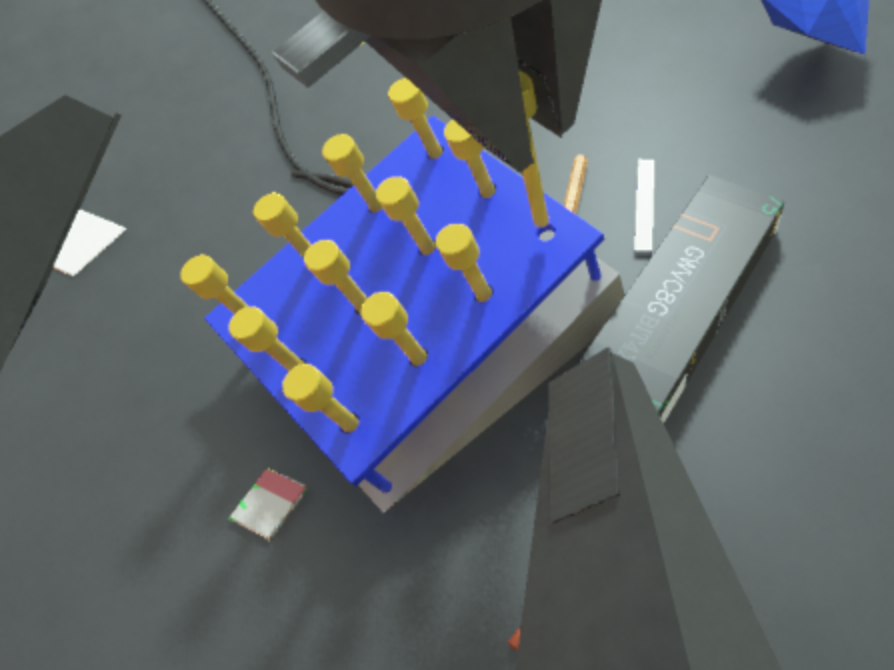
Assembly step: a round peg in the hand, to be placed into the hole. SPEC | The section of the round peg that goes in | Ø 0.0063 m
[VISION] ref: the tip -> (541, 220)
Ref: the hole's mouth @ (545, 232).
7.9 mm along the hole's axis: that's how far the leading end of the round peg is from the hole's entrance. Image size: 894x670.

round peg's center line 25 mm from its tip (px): (531, 178)
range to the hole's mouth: 32.3 cm
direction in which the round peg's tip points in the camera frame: [0.13, 0.53, 0.84]
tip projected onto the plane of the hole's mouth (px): (545, 232)
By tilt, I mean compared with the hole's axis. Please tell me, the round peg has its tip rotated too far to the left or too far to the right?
Too far to the left.
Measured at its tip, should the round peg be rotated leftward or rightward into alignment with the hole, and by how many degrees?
Rightward, 5°
